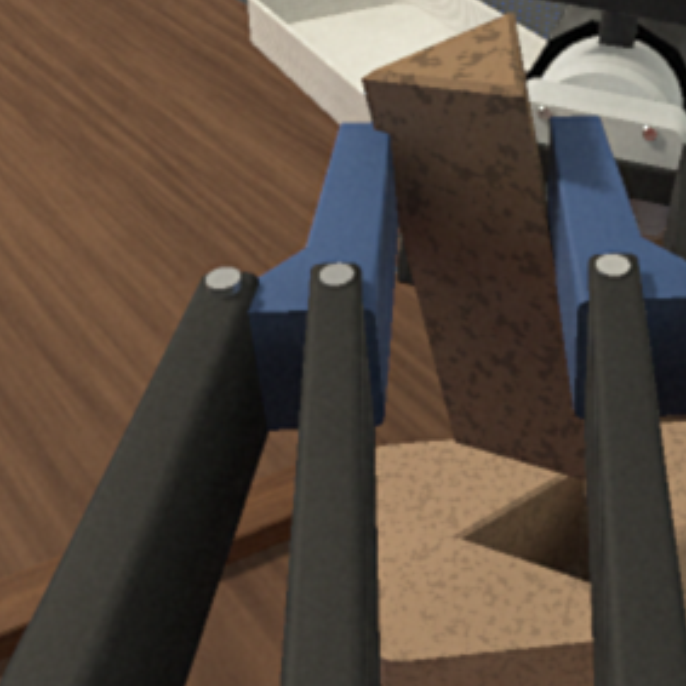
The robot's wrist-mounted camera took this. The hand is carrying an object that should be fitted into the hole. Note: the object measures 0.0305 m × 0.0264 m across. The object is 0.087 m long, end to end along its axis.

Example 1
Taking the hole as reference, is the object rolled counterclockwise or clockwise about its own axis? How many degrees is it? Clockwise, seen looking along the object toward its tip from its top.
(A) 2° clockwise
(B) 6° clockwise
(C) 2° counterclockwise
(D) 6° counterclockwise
B

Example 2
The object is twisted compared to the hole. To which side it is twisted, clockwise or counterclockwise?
Clockwise

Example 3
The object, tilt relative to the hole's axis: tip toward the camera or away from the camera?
away

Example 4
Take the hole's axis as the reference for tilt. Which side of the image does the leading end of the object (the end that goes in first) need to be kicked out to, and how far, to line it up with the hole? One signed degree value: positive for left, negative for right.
10°

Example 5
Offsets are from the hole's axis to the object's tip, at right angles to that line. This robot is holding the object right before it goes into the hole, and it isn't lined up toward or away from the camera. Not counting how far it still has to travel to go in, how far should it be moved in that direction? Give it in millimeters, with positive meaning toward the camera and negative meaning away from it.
-6 mm

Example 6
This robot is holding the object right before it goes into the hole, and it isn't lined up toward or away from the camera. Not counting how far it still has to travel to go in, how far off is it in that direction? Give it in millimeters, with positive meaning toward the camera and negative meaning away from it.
+6 mm
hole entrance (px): x=554, y=526
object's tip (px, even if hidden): x=541, y=434
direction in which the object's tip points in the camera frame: [0.16, 0.85, 0.50]
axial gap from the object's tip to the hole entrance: 32 mm
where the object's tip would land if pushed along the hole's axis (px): x=536, y=546
